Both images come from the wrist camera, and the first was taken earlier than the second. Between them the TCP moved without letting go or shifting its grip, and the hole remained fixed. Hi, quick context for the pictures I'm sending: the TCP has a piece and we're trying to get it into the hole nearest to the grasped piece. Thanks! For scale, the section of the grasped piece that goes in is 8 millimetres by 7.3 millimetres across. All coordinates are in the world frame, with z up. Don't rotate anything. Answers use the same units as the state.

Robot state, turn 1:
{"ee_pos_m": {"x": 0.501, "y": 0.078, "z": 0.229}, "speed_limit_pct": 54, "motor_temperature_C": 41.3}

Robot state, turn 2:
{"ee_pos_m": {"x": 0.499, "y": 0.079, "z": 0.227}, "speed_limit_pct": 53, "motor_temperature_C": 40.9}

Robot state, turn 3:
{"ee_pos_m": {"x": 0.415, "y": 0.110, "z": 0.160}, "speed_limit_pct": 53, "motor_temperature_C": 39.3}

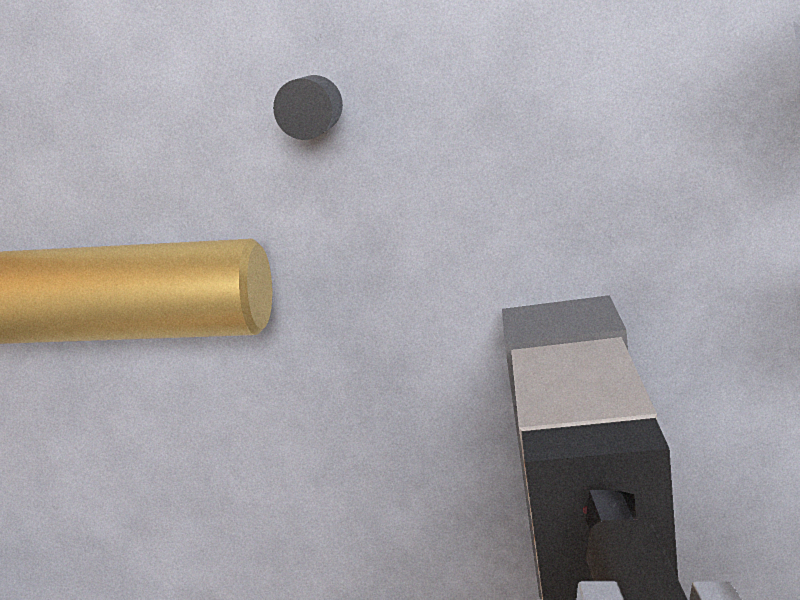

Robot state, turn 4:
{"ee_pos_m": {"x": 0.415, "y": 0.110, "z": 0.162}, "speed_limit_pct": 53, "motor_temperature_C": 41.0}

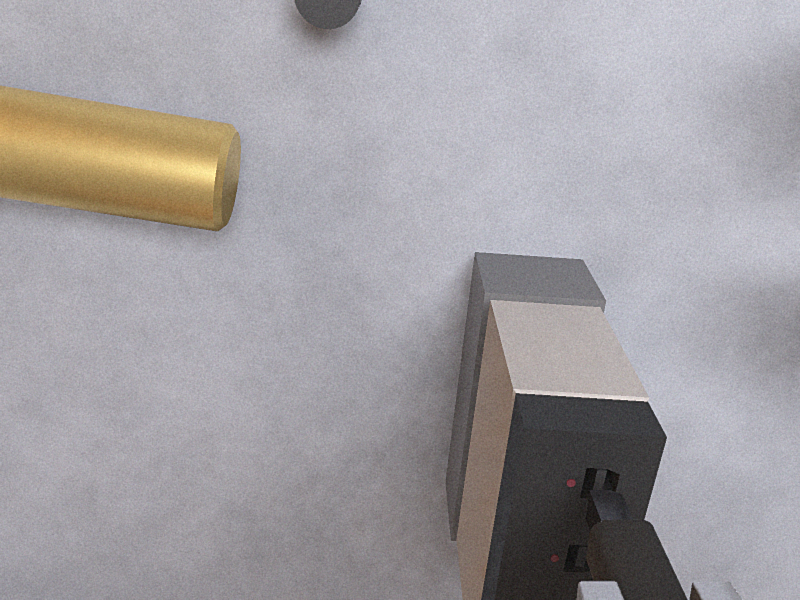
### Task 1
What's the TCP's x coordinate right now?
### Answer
0.415 m
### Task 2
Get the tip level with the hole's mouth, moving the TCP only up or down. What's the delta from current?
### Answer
{"x": 0.000, "y": 0.000, "z": -0.007}
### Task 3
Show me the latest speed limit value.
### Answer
53%
